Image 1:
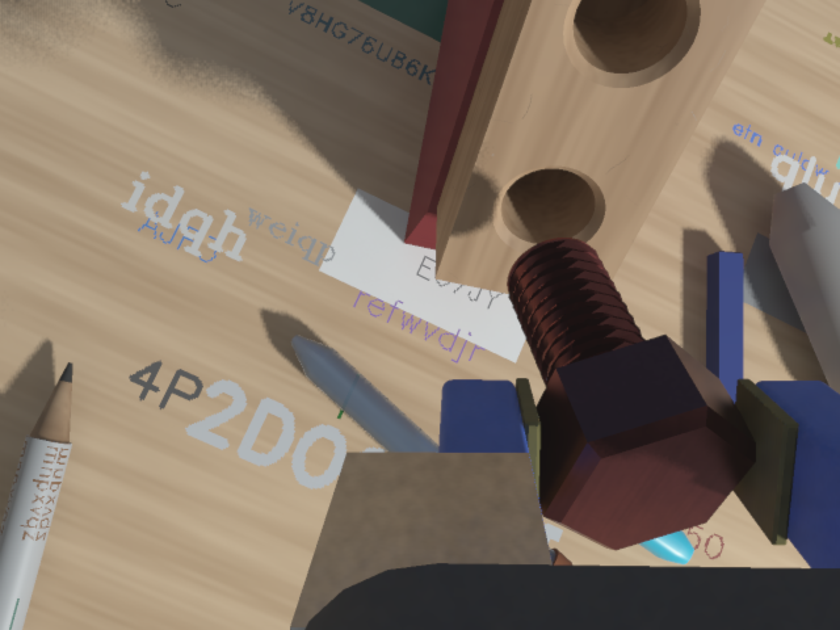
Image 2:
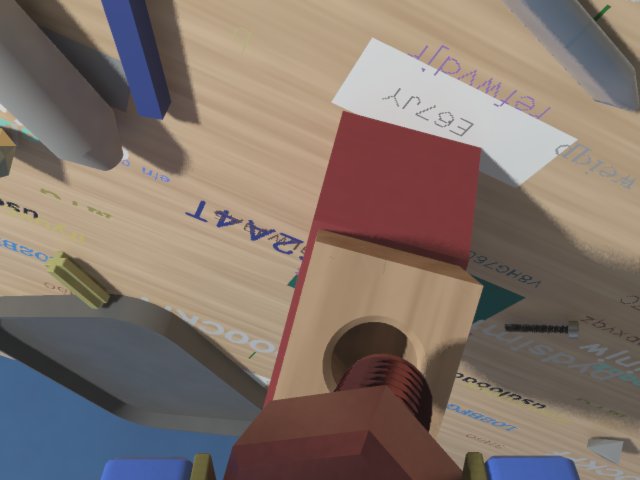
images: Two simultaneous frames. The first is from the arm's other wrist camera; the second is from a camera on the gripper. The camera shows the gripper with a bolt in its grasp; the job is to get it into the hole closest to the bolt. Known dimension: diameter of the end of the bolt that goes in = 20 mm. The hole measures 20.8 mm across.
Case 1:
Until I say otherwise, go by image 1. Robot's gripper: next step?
Swing the bolt's rear end 13° left, pivoting on its tip. Shift the bolt 0.9 mm right. Then push it straight in.

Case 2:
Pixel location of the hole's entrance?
x=548, y=213

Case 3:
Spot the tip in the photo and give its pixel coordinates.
x=551, y=273

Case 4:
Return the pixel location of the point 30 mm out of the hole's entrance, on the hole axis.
x=560, y=306

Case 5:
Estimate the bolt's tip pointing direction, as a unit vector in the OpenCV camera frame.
[-0.19, -0.66, 0.72]

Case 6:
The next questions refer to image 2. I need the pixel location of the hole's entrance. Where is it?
x=374, y=366

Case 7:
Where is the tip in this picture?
x=385, y=398

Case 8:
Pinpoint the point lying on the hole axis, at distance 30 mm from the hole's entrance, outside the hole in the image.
x=384, y=416

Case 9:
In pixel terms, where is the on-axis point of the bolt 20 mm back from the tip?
x=369, y=441

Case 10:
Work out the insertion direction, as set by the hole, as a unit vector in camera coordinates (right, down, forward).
[0.02, -0.12, 0.99]

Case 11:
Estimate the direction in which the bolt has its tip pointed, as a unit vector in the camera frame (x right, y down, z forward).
[0.24, -0.14, 0.96]

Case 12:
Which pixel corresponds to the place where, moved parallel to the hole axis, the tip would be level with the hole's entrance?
x=378, y=366

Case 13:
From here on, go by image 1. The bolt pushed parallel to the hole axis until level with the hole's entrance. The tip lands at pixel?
x=544, y=213
